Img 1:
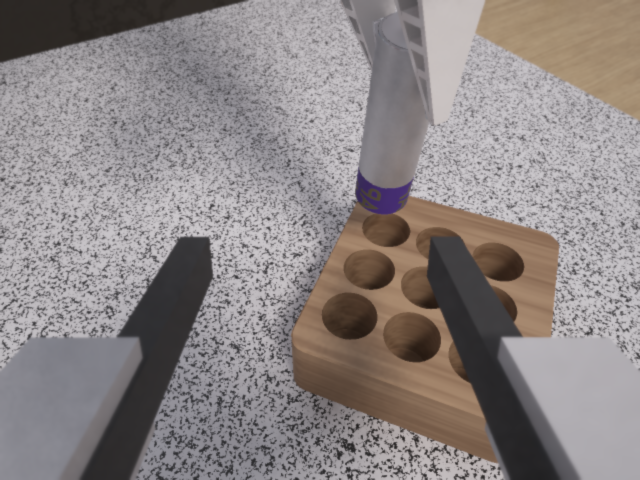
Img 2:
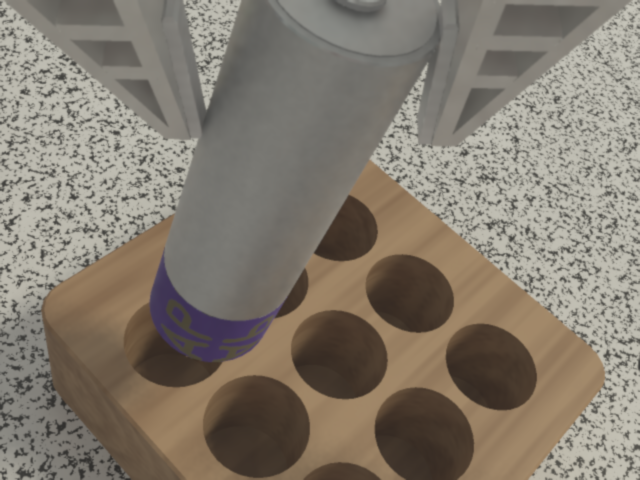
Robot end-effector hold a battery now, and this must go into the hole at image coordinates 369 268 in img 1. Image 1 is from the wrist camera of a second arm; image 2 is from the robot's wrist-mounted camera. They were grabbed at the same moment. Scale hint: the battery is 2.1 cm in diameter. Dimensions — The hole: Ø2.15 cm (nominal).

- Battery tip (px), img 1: (381, 194)
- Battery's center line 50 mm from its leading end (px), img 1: (403, 89)
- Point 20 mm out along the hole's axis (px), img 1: (373, 236)
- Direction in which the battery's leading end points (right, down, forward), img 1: [-0.03, 0.57, 0.82]
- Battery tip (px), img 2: (210, 307)
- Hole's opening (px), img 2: (257, 424)
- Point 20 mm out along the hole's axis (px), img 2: (272, 380)
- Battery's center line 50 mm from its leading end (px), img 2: (295, 117)
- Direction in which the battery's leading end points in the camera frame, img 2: [-0.32, 0.54, 0.78]
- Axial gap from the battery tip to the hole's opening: 28 mm
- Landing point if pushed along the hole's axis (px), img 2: (197, 378)
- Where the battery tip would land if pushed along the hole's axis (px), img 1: (374, 242)
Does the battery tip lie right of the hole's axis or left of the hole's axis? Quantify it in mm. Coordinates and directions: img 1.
Right, 1 mm
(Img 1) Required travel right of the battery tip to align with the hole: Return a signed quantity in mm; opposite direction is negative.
-1
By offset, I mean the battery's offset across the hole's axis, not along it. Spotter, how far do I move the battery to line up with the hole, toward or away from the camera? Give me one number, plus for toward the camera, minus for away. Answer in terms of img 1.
+15 mm
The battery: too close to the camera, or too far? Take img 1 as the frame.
Too far
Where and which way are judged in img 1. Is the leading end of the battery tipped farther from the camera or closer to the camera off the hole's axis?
Farther
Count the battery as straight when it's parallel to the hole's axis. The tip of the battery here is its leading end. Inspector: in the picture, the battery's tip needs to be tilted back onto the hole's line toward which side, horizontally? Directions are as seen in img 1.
Right
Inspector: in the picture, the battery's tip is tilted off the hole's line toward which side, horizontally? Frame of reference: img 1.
Left
